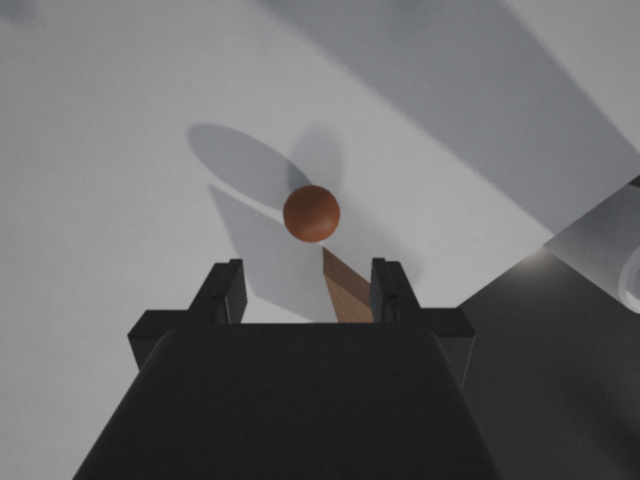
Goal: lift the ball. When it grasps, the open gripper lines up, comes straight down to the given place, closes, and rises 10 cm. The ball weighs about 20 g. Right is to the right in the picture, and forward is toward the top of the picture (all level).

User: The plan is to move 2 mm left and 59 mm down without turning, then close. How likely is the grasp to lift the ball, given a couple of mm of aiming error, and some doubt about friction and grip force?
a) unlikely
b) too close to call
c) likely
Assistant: a

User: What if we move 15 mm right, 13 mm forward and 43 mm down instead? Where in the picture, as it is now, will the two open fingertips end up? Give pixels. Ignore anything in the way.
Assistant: (284, 222) and (387, 221)

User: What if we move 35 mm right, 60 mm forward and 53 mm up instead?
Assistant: (314, 199) and (546, 197)

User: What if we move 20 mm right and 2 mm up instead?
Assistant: (286, 283) and (412, 282)

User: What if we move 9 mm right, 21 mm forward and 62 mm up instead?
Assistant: (225, 338) and (435, 336)

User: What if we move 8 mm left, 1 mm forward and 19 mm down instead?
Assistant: (237, 260) and (350, 259)

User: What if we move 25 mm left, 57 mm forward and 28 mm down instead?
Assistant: (195, 152) and (319, 151)

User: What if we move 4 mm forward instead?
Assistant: (244, 273) and (370, 272)

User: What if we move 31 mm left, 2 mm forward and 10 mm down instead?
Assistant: (189, 267) and (308, 266)
